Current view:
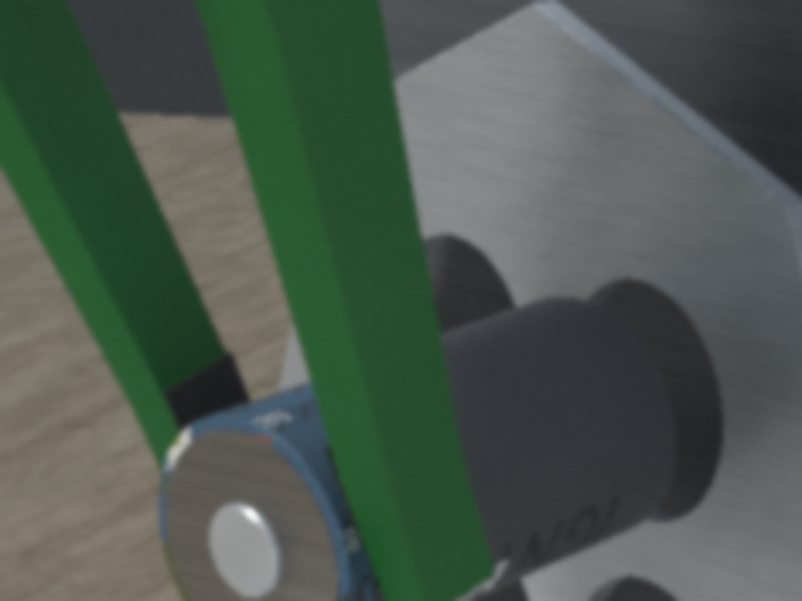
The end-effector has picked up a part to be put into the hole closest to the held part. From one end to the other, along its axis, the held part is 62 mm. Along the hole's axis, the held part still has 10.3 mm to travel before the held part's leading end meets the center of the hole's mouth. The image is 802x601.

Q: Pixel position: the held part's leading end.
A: (582, 415)
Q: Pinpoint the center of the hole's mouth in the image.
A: (642, 401)
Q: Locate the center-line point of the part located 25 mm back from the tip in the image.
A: (454, 466)
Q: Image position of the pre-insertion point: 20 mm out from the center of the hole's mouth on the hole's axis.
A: (525, 428)
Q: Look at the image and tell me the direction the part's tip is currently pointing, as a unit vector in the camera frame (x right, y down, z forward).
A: [0.63, -0.29, 0.72]
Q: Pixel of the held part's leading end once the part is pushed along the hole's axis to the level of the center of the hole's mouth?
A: (642, 401)
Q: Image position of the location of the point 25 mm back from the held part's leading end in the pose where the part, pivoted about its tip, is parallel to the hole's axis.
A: (430, 450)
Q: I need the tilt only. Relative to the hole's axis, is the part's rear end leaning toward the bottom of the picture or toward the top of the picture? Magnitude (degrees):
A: 6° down
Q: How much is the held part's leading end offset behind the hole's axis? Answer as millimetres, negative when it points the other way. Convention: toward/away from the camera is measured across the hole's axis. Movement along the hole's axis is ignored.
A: 0.1
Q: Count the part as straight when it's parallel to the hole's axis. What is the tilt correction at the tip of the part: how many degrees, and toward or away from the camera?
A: 9° toward the camera
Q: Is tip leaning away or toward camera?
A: away
